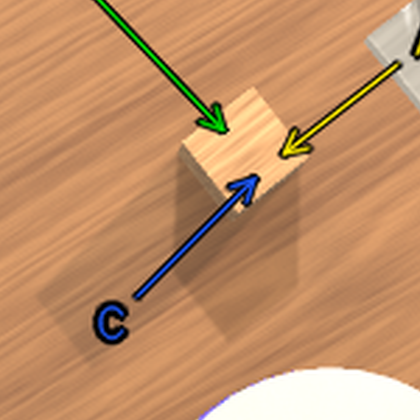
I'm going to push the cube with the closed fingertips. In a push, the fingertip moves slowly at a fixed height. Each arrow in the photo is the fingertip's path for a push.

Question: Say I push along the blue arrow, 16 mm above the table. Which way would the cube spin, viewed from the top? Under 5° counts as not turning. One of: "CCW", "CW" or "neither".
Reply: CCW
